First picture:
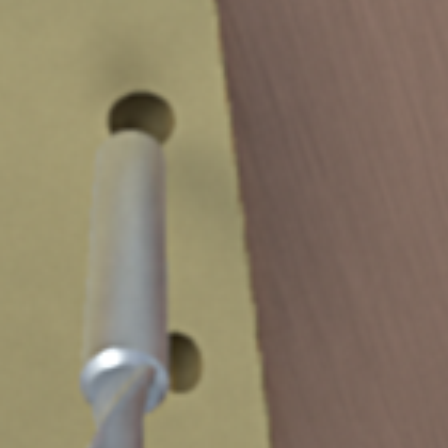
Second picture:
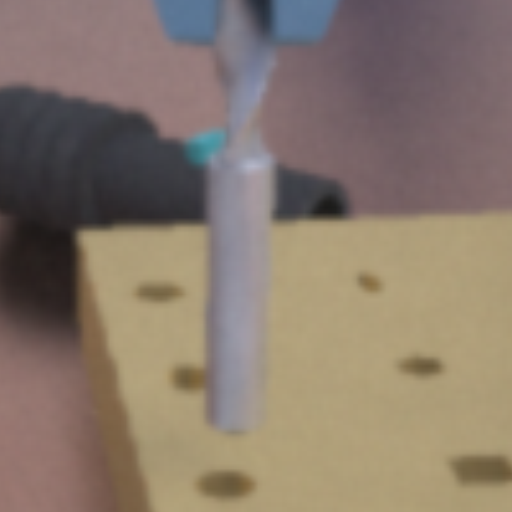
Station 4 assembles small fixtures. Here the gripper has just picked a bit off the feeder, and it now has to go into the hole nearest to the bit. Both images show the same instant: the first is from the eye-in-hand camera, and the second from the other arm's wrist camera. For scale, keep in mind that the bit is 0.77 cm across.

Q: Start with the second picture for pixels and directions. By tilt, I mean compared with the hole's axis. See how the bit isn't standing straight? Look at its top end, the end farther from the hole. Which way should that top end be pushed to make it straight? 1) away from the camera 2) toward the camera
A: 2
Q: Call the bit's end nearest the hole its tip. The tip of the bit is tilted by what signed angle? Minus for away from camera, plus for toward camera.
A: +2°
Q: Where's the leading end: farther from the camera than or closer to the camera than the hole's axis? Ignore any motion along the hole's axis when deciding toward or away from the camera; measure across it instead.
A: closer
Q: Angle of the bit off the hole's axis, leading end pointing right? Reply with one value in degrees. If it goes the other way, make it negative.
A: 0
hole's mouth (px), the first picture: (141, 121)
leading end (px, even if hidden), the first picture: (130, 157)
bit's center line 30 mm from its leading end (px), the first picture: (125, 362)
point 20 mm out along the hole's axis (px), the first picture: (140, 229)
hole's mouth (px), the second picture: (225, 484)
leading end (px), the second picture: (235, 424)
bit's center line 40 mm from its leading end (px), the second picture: (242, 95)
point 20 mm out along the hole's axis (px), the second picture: (227, 336)
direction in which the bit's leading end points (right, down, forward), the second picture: [-0.01, 0.86, 0.52]
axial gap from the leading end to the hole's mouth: 8.7 mm
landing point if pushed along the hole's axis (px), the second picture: (234, 488)
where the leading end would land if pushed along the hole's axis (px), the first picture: (131, 113)
